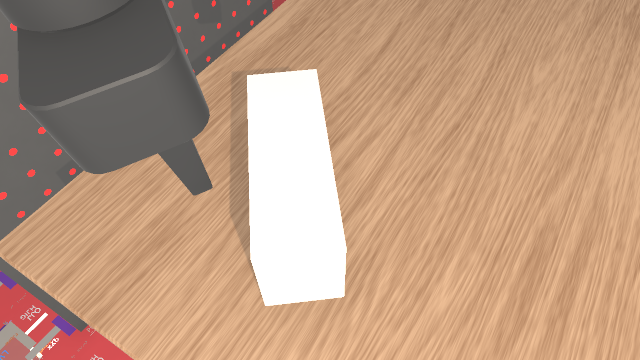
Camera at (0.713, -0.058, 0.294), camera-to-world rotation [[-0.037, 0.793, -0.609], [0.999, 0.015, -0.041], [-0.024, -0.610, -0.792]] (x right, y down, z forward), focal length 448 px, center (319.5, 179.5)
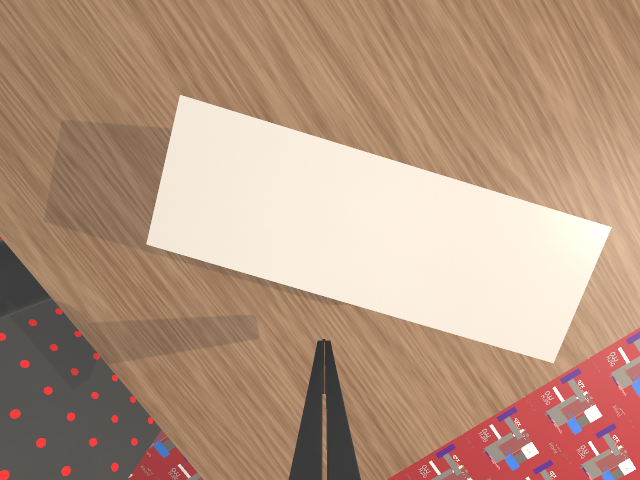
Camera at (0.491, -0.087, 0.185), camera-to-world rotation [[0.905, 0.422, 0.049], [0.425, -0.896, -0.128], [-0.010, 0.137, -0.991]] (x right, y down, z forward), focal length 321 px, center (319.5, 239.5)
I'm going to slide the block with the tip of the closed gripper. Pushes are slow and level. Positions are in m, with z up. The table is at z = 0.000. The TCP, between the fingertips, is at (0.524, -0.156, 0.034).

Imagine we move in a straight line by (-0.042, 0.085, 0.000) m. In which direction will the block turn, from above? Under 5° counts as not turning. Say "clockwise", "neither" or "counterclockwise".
clockwise

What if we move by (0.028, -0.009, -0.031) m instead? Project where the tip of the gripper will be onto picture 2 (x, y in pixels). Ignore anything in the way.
(359, 358)

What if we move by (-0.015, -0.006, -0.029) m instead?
(297, 326)
